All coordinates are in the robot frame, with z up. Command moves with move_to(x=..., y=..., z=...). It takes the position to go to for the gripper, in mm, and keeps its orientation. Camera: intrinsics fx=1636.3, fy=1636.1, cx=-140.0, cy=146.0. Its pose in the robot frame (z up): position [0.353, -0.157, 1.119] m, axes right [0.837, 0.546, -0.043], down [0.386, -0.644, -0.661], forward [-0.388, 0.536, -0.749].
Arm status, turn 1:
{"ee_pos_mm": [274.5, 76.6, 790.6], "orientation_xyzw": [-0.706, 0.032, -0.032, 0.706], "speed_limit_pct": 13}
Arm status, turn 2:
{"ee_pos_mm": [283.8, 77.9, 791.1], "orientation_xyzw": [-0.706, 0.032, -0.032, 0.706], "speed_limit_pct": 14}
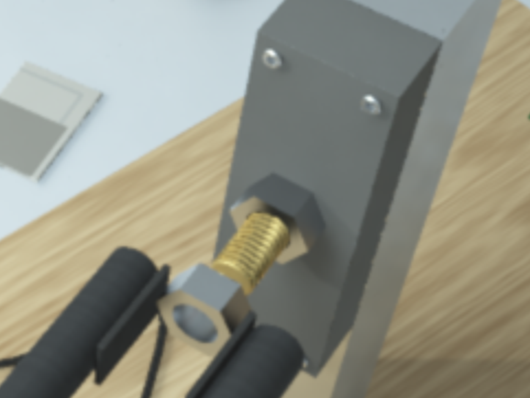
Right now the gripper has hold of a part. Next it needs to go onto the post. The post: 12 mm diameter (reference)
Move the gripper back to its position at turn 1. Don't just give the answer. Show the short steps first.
Now at [283.8, 77.9, 791.1]
Move by [-9.3, -1.3, -0.5]
x: 283.8 - 9.3 = 274.5
y: 77.9 - 1.3 = 76.6
z: 791.1 - 0.5 = 790.6
Final answer: move_to(x=274.5, y=76.6, z=790.6)

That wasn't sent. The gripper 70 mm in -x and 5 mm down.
move_to(x=213.8, y=77.9, z=786.1)
